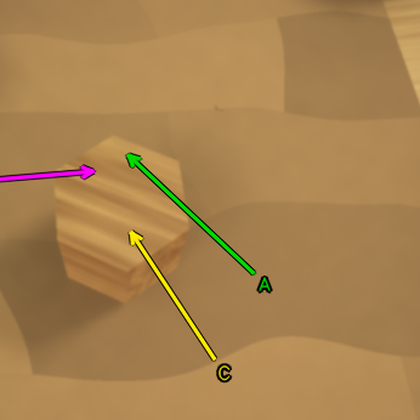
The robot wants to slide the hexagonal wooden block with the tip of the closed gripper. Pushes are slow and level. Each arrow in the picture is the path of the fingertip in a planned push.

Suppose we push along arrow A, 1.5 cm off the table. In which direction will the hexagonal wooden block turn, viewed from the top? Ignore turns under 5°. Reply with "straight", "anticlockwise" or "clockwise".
anticlockwise
